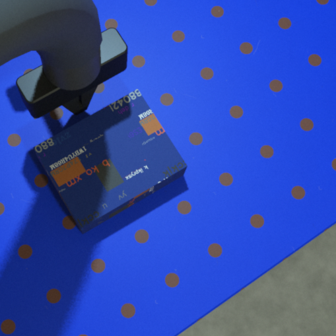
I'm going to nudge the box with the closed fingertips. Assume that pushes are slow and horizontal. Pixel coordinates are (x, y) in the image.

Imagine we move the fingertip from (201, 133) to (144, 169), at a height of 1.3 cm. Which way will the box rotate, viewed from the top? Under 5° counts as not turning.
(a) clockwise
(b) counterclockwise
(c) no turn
a
